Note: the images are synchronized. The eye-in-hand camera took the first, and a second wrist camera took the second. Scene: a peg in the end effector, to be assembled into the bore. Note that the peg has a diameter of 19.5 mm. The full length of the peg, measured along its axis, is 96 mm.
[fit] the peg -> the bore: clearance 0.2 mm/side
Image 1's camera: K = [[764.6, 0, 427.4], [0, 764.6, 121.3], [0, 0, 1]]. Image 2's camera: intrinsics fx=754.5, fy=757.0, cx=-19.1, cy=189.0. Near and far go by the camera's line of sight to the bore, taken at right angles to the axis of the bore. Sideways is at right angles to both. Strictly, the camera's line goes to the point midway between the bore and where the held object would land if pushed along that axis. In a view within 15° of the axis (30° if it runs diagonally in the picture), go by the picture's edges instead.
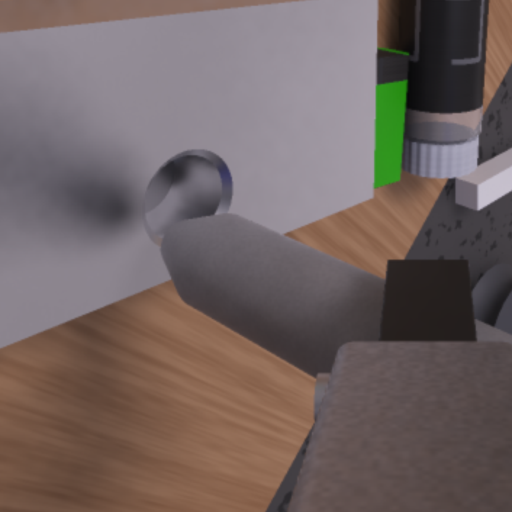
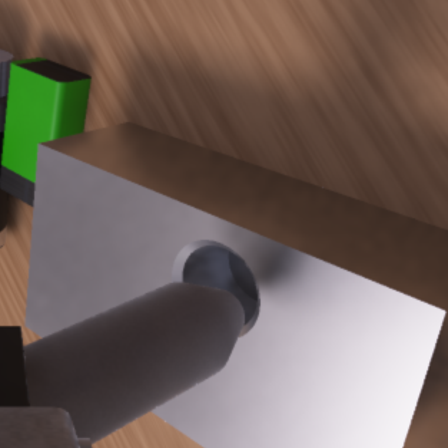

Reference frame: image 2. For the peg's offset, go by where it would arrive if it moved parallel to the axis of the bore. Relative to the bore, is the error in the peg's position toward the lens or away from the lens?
Toward the lens
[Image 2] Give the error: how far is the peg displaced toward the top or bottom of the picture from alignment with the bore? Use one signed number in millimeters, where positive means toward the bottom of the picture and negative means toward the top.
+5 mm
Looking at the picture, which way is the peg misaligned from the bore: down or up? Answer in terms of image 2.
Down
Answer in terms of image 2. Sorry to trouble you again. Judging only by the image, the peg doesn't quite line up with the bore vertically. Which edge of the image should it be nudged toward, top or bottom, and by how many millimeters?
Top, 5 mm
